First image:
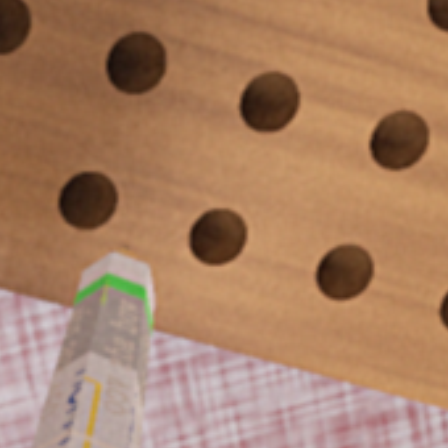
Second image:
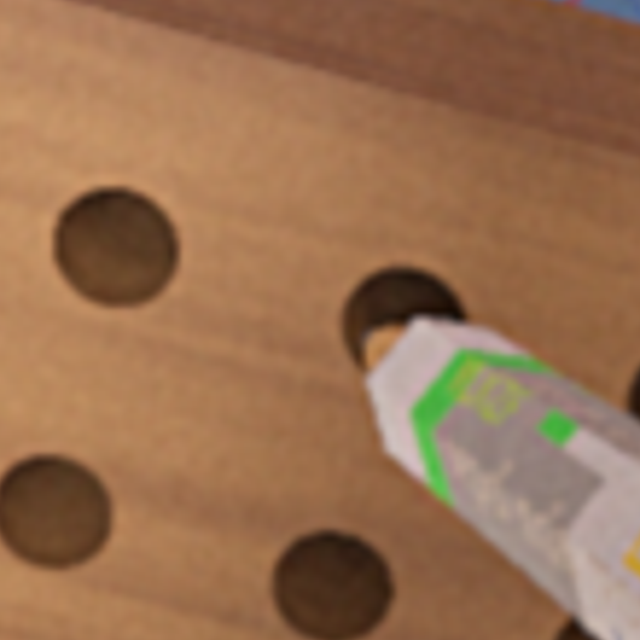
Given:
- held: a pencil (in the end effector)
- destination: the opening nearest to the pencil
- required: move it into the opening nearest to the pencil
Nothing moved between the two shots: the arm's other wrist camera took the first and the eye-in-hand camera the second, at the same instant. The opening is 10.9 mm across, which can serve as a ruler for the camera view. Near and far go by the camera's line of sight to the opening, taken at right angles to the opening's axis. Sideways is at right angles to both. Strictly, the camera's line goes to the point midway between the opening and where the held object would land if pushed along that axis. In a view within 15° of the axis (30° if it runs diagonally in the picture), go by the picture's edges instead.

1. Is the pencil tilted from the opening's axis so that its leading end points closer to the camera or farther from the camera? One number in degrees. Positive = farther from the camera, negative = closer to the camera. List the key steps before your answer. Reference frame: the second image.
Leading end at (369, 339)
30 mm back along its center line: (521, 451)
If it were straight, that would be at (295, 539)
The difference has a component of 127.8 px closer to the camera
At about 15.29 px/mm, that's 127.8 / 15.29 = 8.4 mm
Its back end leans asin(8.4 / 30) = 16° that way, so its leading end points farther from the camera
Answer: 16
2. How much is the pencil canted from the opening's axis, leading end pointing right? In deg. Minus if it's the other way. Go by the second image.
-22
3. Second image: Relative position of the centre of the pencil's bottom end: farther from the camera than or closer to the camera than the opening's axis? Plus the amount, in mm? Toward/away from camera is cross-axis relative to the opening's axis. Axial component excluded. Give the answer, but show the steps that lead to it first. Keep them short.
The second image: leading end at (369, 339), opening at (404, 326)
The first image: leading end at (125, 249), opening at (88, 200)
Let g be the gap along the axis, d the offset away from the second image's camera, and s the offset to the right in the second image
s ≈ -2.2 mm
In the second image it looks 1.7 mm out along the axis: 0.4 g + 0.91 d + 0.02 s = 1.7
In the first image it looks 4.6 mm across the axis (down is positive): -1.0 d + 0.08 s = 4.6
Solving: g = 15.2 mm, d = -4.8 mm
Answer: 4.8 mm closer
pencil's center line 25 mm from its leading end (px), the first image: (113, 312)
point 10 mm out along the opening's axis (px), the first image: (111, 211)
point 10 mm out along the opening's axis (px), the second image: (387, 376)
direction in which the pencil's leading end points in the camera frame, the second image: [-0.42, -0.03, 0.91]
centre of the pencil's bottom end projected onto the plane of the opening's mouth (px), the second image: (396, 267)
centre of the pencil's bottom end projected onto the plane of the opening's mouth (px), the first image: (89, 229)
